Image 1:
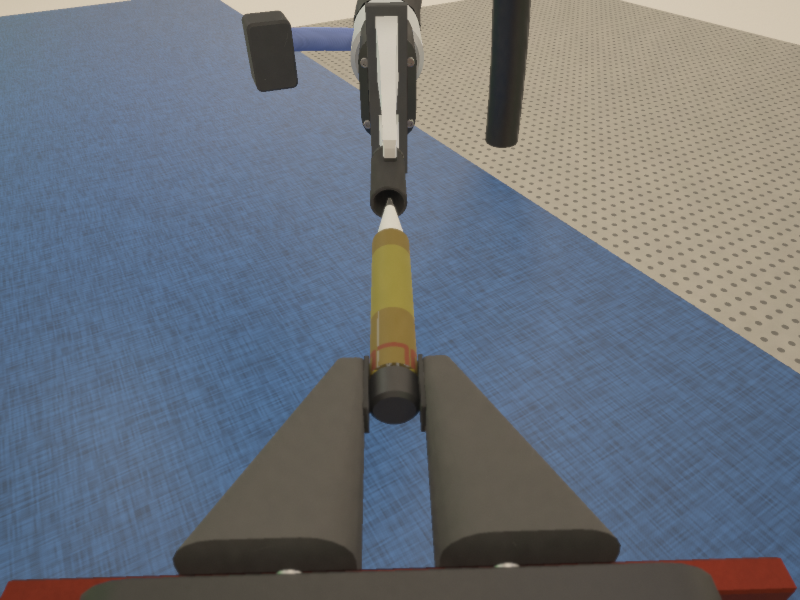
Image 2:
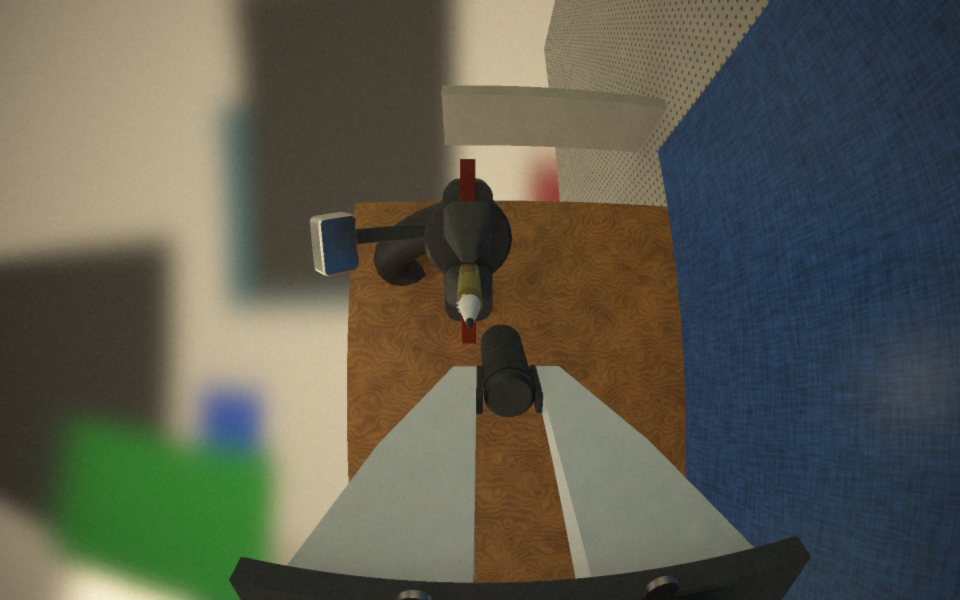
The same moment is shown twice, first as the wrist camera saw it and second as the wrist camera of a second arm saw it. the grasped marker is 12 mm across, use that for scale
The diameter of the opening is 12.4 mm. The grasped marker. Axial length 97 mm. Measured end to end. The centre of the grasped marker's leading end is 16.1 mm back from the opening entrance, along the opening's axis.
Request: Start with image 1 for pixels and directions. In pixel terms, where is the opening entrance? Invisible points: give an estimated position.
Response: (388, 203)

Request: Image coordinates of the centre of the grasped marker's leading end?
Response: (389, 199)

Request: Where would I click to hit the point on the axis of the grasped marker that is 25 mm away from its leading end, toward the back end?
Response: (390, 237)

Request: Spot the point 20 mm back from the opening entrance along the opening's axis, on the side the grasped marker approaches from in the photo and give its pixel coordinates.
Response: (389, 231)

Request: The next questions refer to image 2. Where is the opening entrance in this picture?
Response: (500, 343)

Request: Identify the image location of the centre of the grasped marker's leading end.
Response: (469, 328)

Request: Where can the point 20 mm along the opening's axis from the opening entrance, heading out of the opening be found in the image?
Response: (497, 323)

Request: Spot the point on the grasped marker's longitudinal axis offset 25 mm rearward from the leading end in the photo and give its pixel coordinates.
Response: (469, 307)

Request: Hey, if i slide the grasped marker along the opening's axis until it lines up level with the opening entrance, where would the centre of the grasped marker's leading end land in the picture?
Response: (470, 344)

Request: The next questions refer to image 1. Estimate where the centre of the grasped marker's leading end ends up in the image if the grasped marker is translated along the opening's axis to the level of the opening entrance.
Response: (389, 178)
